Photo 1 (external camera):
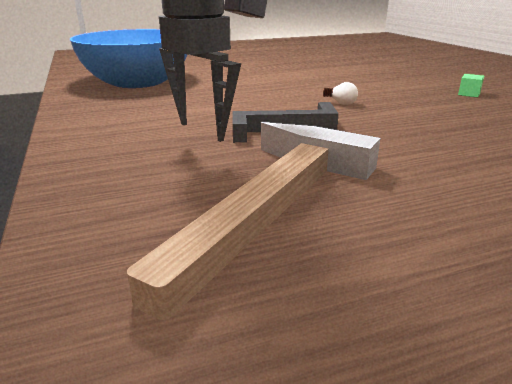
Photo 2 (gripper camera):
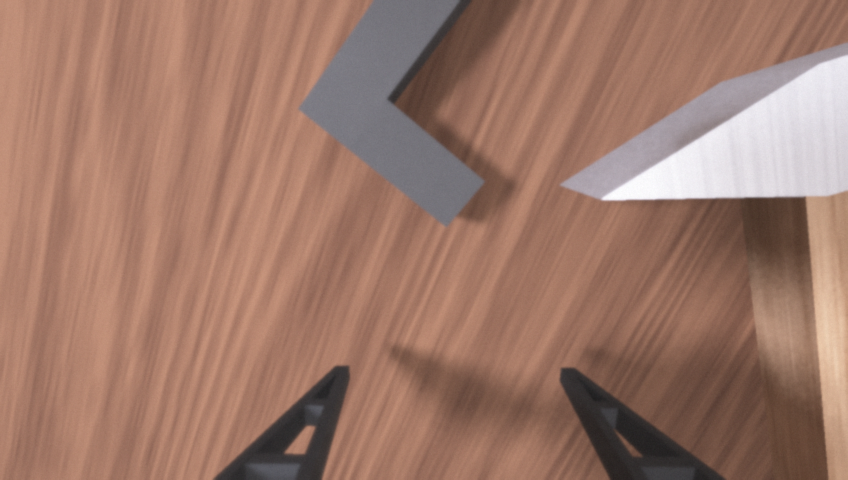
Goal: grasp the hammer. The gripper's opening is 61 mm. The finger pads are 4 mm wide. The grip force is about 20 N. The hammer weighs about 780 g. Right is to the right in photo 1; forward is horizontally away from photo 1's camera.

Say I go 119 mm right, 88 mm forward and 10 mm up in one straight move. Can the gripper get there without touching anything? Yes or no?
No
